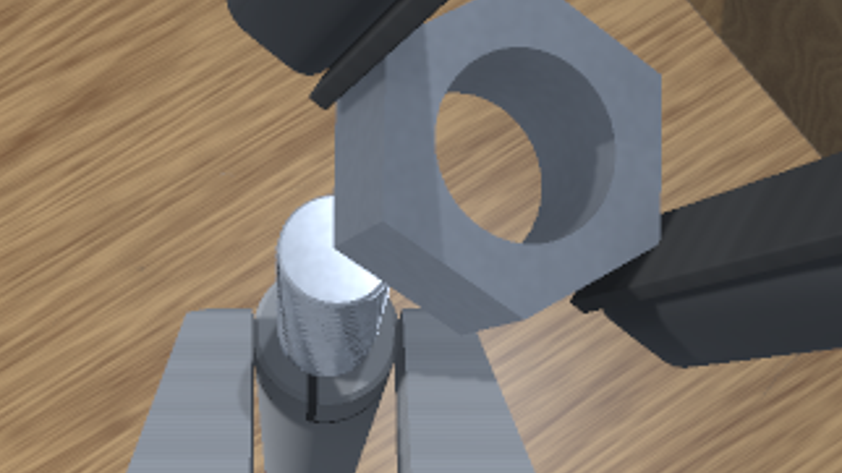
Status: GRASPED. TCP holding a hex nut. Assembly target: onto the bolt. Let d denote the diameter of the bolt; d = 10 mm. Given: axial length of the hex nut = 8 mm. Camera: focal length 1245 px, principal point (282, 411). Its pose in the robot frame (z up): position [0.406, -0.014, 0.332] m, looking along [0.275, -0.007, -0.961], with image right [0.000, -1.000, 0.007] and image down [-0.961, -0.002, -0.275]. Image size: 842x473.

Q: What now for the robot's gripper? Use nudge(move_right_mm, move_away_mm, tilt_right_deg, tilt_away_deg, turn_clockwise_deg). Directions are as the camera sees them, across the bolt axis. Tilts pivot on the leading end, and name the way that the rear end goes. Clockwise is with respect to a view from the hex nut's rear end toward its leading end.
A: nudge(-7.2, 3.5, -17, 6, 0)

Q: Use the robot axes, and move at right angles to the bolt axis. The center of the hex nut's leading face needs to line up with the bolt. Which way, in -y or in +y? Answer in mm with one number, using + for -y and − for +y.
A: -6.2

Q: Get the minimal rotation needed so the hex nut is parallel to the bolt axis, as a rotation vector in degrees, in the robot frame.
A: [-16, 9, -1]

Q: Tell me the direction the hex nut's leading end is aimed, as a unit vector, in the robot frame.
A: [0.23, 0.26, -0.94]

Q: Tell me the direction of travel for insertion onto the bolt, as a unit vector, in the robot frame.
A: [0.07, -0.01, -1.00]
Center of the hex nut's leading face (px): (461, 180)
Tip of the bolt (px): (336, 249)
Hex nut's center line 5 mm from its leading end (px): (498, 160)
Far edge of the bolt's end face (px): (350, 194)
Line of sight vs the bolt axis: 20°
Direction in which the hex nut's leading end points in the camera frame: [-0.27, 0.04, 0.96]
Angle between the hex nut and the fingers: 0°
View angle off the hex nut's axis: 27°
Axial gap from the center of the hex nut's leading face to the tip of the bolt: 26.3 mm
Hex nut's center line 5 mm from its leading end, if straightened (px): (474, 145)
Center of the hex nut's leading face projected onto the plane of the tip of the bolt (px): (415, 309)
